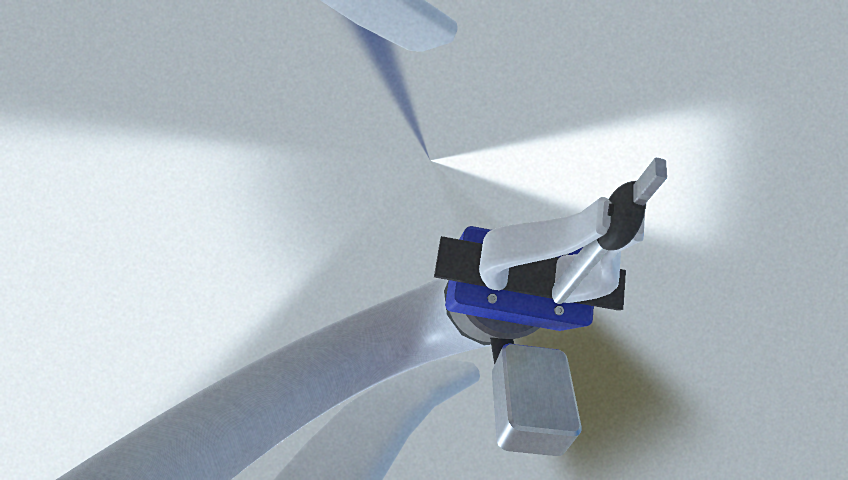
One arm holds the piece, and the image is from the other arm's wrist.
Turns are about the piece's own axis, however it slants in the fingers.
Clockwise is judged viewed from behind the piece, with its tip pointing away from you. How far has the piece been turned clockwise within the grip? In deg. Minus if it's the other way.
-5
